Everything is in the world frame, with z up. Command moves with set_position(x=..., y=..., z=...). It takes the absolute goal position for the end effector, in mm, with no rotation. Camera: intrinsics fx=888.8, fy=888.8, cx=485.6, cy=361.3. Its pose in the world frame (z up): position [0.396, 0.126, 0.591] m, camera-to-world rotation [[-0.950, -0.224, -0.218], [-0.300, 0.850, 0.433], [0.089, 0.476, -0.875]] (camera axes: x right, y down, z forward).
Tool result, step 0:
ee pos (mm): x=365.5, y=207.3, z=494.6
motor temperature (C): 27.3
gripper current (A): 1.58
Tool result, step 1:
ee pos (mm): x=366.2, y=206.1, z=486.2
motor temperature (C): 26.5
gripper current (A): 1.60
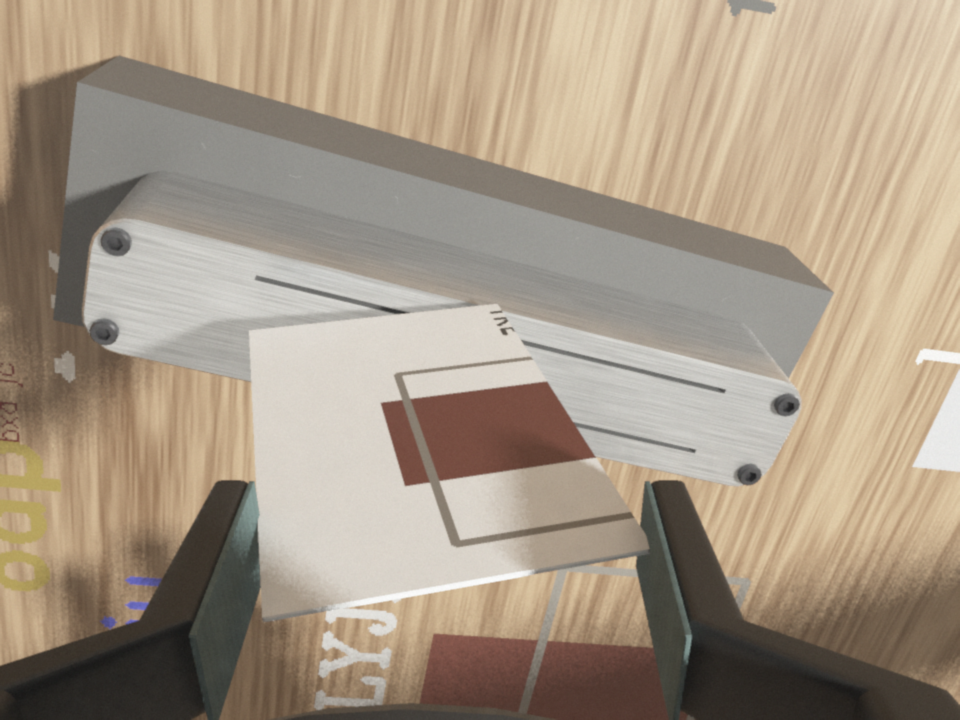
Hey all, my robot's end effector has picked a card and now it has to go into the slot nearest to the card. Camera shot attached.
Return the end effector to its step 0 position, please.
set_position(x=365.5, y=207.3, z=494.6)

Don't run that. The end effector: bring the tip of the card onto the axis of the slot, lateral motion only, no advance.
set_position(x=366.2, y=207.2, z=486.2)
